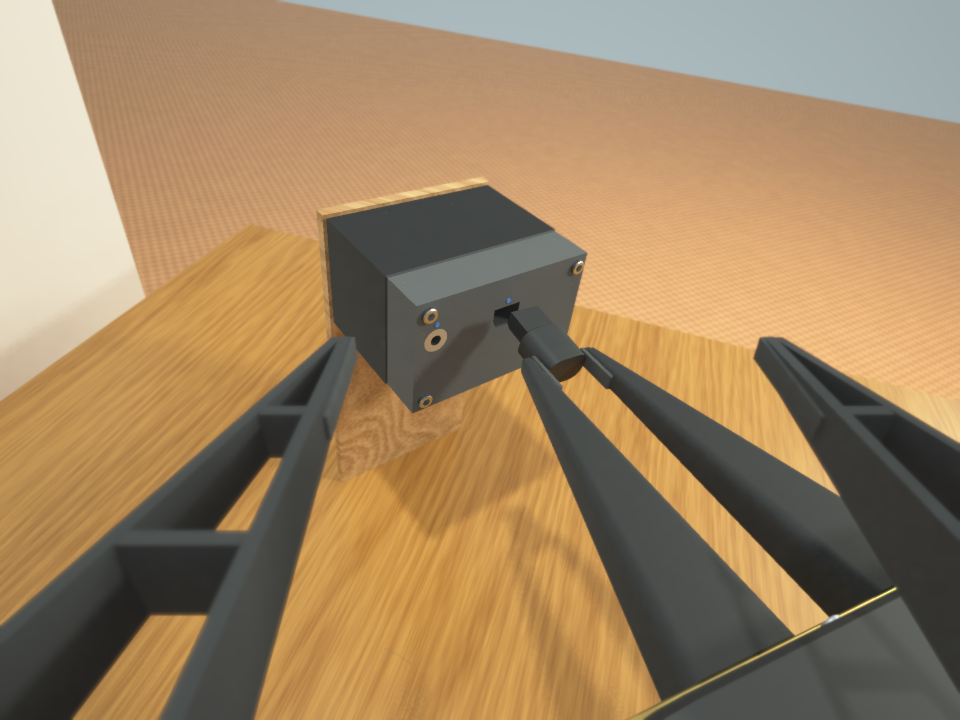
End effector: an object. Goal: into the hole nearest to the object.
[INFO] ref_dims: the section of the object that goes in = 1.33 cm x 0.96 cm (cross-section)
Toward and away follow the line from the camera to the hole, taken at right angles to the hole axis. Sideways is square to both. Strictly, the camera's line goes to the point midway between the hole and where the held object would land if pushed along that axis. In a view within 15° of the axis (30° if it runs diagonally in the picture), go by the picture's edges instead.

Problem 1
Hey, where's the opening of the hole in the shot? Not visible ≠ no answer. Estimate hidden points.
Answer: (505, 315)

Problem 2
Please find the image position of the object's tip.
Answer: (521, 317)

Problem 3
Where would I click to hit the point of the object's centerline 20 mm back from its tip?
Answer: (549, 351)

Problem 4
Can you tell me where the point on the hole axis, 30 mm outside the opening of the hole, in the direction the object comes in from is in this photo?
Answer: (552, 355)

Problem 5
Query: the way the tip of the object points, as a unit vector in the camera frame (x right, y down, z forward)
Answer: [-0.51, -0.69, 0.51]

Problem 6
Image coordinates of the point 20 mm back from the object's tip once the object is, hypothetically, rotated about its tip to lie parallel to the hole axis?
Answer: (554, 344)

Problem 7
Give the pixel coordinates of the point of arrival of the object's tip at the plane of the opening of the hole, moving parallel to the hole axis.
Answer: (503, 302)

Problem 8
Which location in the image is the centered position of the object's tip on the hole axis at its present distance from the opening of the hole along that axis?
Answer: (523, 330)

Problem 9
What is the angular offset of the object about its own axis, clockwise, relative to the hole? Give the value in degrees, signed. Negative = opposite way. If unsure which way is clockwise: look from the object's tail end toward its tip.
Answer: 3

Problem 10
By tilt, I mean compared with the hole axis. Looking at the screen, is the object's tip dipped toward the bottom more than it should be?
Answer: No

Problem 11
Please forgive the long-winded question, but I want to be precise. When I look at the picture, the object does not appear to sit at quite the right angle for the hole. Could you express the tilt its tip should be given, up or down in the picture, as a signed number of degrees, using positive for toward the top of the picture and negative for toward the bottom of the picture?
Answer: -9°

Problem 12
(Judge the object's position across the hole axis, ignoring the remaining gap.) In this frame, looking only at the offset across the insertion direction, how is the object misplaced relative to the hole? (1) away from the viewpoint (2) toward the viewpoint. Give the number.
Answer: 2

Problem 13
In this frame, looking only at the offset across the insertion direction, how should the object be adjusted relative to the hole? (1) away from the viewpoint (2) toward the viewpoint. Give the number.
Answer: 1

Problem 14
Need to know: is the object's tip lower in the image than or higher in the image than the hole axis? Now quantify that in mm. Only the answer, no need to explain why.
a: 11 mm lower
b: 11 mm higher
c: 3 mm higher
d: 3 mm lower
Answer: c

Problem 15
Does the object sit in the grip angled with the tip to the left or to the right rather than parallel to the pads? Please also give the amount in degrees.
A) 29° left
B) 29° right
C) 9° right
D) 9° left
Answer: D
